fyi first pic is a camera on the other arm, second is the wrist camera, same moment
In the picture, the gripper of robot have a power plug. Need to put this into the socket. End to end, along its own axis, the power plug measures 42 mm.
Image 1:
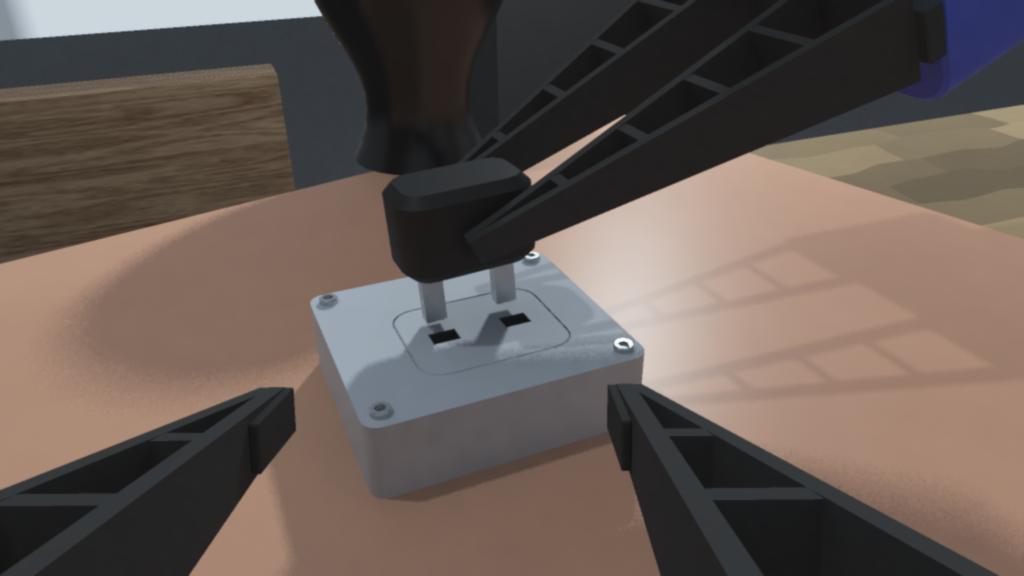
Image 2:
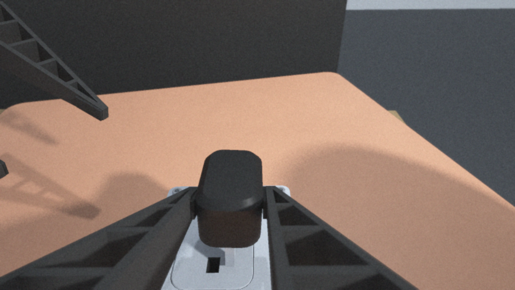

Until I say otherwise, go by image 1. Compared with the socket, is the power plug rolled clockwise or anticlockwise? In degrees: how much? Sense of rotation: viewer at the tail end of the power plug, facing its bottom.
0°

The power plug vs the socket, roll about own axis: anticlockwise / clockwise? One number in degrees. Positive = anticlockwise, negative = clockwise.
0

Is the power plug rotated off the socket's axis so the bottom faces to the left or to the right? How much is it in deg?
3° right

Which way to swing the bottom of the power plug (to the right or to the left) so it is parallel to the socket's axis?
left

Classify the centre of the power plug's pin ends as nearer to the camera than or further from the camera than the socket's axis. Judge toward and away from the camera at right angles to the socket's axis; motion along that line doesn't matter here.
further
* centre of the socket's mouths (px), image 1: (480, 328)
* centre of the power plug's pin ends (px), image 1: (470, 309)
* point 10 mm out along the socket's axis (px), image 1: (479, 298)
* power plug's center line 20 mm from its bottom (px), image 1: (463, 248)
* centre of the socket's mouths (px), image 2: (216, 244)
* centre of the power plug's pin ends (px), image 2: (232, 241)
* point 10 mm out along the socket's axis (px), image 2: (214, 230)
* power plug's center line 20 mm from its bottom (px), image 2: (231, 211)
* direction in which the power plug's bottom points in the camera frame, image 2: [-0.04, 0.85, 0.53]
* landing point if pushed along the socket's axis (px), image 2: (232, 244)
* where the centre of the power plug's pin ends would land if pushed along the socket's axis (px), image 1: (470, 315)
